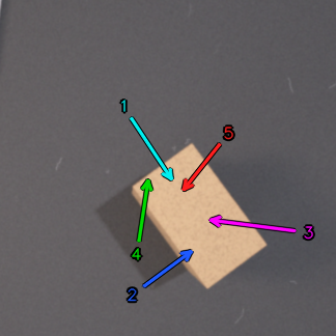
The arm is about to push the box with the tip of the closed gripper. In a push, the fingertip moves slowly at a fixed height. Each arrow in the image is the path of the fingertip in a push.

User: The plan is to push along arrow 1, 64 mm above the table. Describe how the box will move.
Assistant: It slides along with almost no turn.
